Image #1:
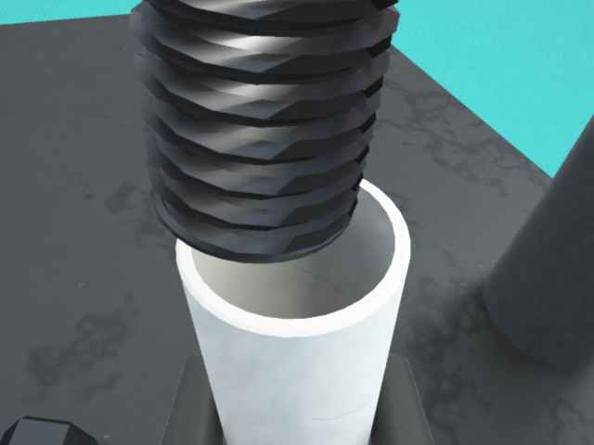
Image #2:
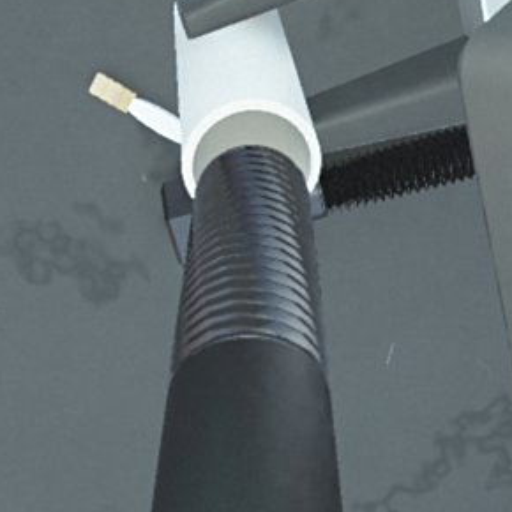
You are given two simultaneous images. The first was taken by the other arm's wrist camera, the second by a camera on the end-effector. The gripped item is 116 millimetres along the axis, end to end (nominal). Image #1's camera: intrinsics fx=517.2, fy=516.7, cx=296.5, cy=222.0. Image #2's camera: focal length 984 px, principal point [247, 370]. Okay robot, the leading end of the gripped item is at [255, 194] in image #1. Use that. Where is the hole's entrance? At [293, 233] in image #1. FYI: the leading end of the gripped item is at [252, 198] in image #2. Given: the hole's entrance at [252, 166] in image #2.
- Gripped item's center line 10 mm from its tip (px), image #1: [261, 103]
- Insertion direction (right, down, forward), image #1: [0.01, 0.70, 0.72]
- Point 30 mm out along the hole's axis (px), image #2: [268, 260]
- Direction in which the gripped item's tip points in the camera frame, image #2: [0.01, -0.55, 0.83]
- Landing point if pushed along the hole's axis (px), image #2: [250, 186]
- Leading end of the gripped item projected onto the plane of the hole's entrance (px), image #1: [258, 223]
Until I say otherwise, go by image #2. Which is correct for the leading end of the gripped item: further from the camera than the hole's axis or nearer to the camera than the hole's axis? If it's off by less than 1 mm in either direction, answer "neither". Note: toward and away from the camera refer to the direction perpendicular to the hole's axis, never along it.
Further
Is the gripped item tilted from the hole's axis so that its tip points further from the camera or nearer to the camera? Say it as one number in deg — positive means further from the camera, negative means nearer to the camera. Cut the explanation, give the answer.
6
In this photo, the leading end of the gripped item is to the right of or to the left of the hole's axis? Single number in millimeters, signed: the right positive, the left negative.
-0.9
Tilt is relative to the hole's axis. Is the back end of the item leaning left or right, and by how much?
Left, 4°
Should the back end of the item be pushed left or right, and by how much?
Right, 4°
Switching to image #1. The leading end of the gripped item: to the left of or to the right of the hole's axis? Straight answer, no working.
Left
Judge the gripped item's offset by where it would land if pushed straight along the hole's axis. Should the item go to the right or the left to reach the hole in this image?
The right
